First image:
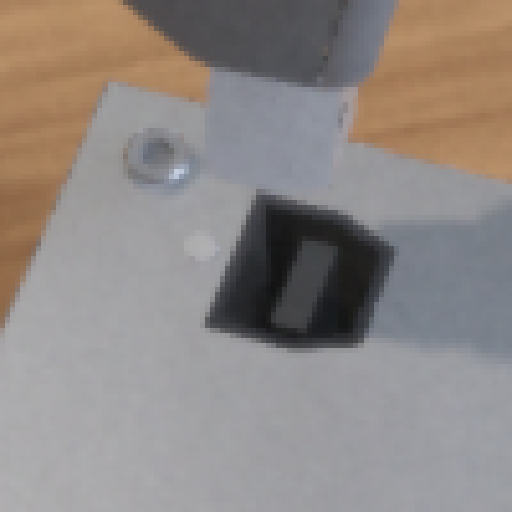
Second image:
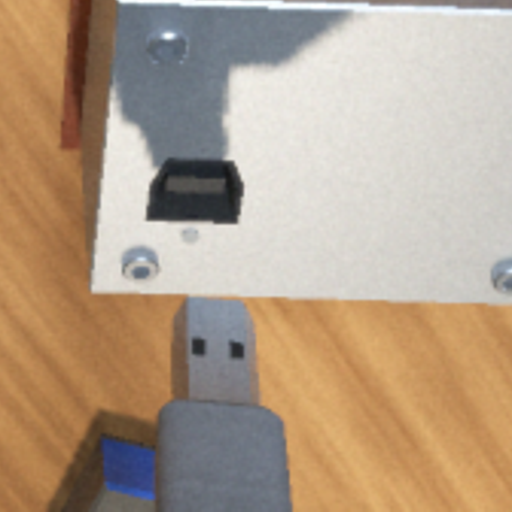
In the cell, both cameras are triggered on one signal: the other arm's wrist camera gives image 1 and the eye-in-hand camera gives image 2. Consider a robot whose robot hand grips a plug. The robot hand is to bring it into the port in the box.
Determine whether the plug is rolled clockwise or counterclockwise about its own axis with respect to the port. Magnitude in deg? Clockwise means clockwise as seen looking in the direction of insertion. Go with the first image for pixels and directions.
counterclockwise, 3°
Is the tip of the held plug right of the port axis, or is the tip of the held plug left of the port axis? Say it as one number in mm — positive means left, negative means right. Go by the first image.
1.2
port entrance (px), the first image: (304, 278)
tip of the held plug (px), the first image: (280, 140)
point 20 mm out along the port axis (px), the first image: (300, 94)
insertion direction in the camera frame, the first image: [0.11, 0.44, 0.89]
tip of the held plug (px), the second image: (213, 323)
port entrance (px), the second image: (196, 191)
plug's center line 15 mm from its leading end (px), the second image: (219, 472)
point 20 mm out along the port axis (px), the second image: (222, 366)
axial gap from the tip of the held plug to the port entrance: 14.6 mm
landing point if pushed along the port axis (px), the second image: (194, 199)
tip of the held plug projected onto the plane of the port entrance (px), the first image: (284, 272)
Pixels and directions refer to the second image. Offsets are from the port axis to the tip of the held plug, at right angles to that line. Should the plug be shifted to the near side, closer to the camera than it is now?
Yes
